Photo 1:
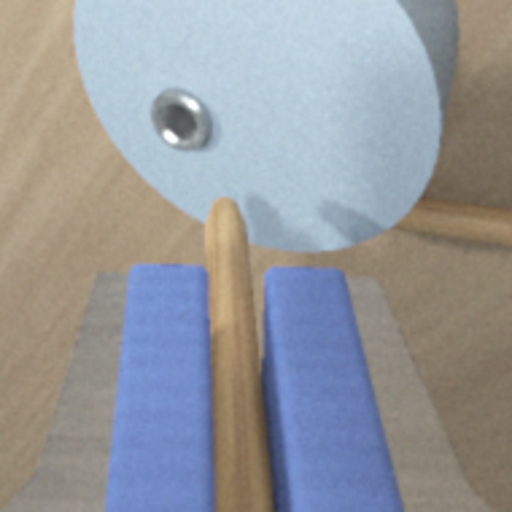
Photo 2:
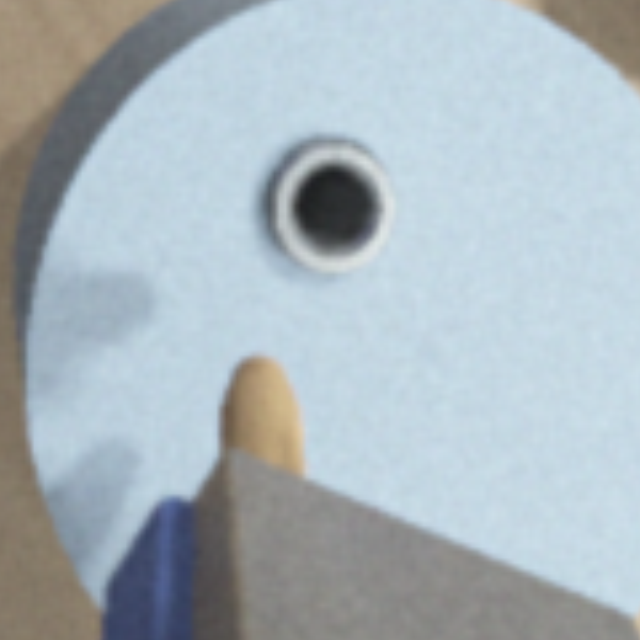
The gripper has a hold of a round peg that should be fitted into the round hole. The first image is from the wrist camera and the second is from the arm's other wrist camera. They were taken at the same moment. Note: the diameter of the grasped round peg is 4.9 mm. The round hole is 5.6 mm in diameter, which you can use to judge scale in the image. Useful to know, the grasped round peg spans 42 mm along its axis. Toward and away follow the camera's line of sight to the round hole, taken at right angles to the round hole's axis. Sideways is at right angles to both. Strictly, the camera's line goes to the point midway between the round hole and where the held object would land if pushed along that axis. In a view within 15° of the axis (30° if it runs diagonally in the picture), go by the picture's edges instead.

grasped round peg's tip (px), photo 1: (224, 207)
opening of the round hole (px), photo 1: (177, 124)
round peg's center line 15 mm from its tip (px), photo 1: (231, 325)
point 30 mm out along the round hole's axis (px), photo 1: (39, 302)
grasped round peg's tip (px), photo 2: (258, 376)
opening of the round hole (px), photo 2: (335, 208)
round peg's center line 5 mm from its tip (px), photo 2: (261, 442)
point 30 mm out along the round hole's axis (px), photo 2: (523, 368)
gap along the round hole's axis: 7 mm
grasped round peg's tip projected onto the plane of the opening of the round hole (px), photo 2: (233, 336)
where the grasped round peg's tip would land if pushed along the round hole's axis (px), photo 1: (246, 168)
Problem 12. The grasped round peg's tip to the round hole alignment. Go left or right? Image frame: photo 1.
left
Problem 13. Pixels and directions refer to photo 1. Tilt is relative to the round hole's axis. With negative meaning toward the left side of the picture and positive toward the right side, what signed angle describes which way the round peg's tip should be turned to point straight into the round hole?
+23°
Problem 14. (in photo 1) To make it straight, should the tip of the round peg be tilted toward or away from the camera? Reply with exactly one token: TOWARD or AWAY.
TOWARD
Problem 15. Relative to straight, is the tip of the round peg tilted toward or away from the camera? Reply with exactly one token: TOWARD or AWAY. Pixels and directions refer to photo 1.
AWAY
